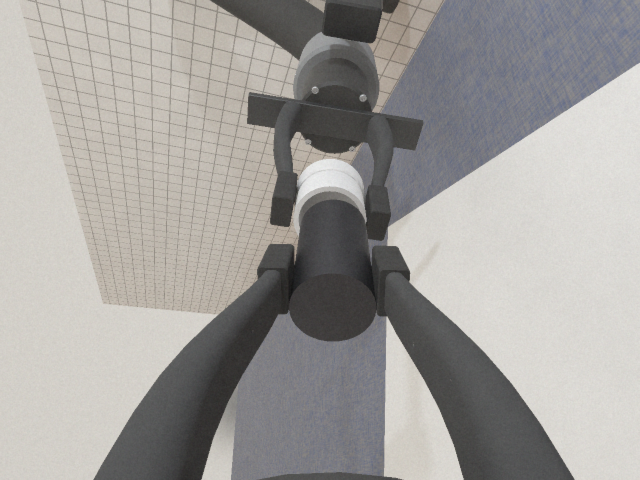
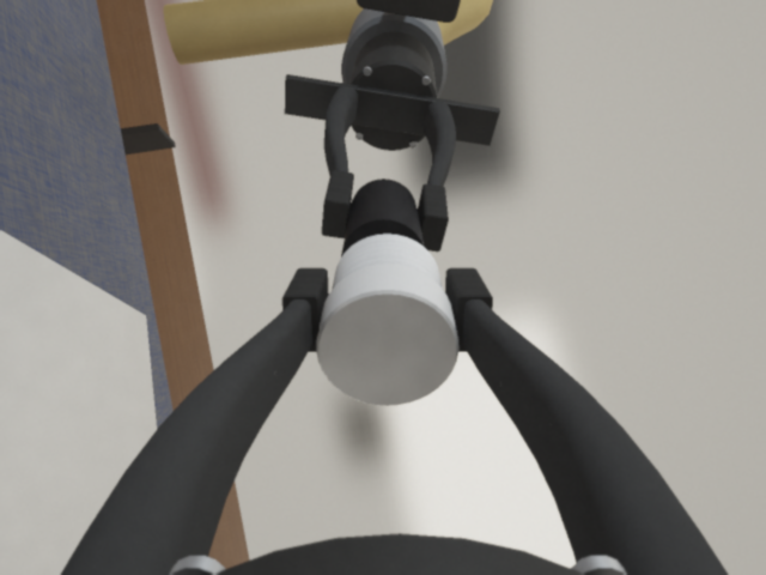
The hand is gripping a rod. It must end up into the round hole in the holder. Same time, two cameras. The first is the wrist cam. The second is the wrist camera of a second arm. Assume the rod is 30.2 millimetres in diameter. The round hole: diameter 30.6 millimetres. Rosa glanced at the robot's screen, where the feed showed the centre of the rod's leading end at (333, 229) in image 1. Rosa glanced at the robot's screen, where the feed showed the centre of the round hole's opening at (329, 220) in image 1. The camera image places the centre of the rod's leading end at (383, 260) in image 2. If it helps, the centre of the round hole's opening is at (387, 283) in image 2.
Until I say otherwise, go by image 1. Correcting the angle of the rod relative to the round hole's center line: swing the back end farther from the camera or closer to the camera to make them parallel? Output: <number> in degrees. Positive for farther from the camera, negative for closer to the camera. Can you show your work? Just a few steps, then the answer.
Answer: If it were straight, the rod would be seen about 26° from end-on
It's seen about 29° from end-on
Its back end leans 29 - 26 = 3° farther from the camera, so its tip points closer to the camera
Final answer: -3
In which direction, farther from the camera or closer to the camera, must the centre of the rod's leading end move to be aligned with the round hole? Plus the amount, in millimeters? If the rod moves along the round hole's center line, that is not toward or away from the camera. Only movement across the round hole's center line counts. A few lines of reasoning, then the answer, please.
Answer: Image 1: tip at (333, 229), round hole at (329, 220)
Image 2: tip at (383, 260), round hole at (387, 283)
Let g be the gap along the axis, d the offset away from image 1's camera, and s the offset to the right in image 1
s ≈ 1.6 mm
In image 1 it looks 4.0 mm out along the axis: 0.42 g + 0.91 d - 0.01 s = 4.0
In image 2 it looks 8.2 mm out along the axis: 0.48 g - 0.86 d + 0.15 s = 8.2
Solving: g = 13.4 mm, d = -1.8 mm
Final answer: 1.8 mm farther
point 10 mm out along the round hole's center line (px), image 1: (329, 229)
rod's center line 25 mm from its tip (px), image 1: (332, 259)
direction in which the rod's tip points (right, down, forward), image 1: [0.03, -0.51, 0.86]
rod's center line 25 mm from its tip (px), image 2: (383, 235)
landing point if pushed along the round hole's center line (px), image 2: (383, 277)
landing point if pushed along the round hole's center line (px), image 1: (333, 217)
